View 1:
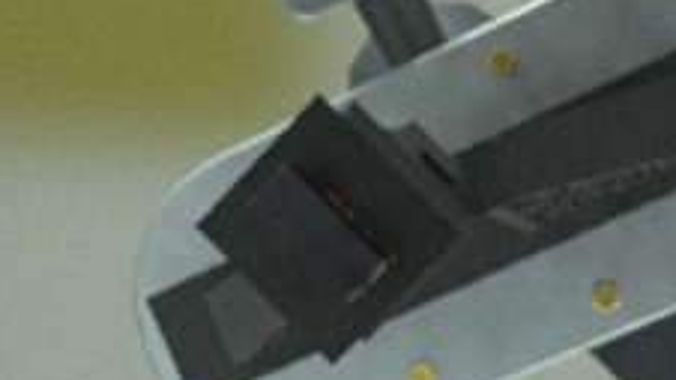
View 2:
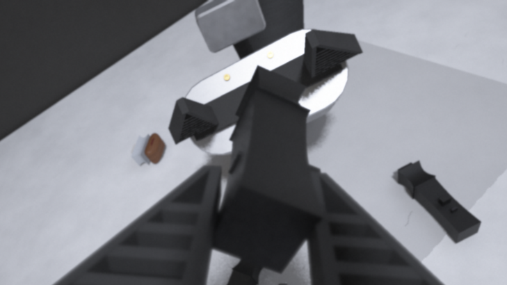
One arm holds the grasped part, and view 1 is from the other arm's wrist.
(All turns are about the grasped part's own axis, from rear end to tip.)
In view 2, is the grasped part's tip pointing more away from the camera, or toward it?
away
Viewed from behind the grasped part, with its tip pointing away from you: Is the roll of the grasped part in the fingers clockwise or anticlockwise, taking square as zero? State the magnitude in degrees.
21° clockwise
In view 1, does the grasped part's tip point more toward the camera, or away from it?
toward
